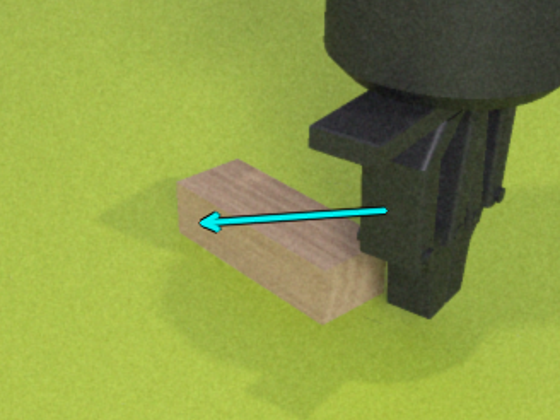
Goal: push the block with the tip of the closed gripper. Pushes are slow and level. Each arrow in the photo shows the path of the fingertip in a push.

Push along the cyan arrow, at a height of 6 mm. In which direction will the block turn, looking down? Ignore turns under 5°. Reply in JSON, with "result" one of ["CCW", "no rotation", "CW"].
{"result": "CCW"}
